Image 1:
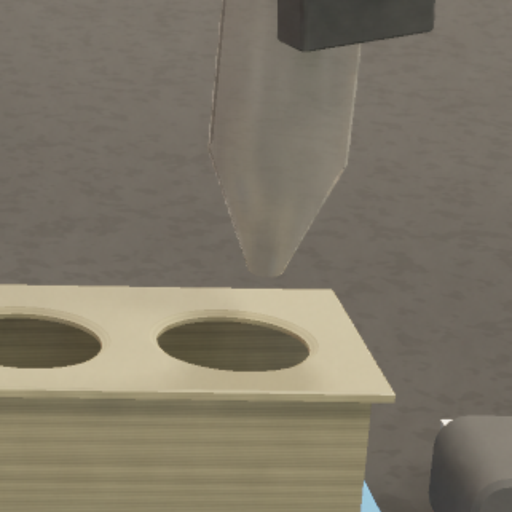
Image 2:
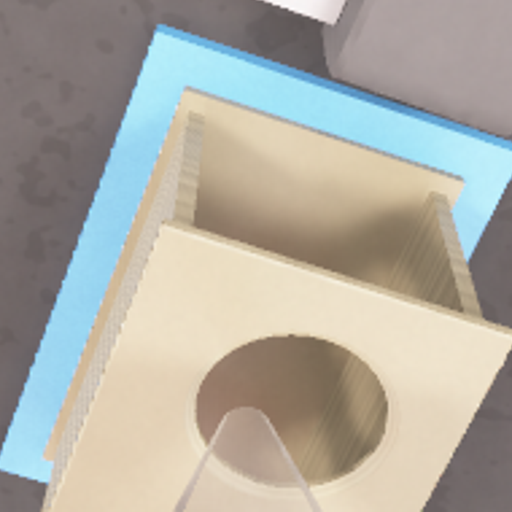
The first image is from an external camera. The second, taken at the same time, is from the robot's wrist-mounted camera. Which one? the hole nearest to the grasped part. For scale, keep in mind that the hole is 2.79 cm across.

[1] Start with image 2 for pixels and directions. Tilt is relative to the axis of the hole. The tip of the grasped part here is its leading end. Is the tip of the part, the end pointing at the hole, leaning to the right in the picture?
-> No
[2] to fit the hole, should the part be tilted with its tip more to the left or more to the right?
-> right
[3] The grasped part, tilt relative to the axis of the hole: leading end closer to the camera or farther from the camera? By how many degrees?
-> 0°
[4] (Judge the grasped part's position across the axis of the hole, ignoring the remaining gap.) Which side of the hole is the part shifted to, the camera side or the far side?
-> The camera side, 9.6 mm.
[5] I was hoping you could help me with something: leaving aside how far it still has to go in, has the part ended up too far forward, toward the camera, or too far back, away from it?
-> forward
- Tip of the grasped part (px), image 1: [265, 270]
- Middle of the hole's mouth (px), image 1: [233, 339]
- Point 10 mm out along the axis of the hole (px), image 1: [237, 288]
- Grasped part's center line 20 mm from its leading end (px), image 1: [276, 168]
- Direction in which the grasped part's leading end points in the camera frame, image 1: [-0.04, 0.94, 0.34]
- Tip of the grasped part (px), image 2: [245, 426]
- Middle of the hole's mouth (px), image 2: [291, 419]
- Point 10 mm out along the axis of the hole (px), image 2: [293, 482]
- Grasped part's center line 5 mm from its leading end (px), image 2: [245, 460]
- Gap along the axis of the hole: 10.1 mm
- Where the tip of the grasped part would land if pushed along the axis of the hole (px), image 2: [246, 364]
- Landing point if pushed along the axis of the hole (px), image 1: [261, 321]
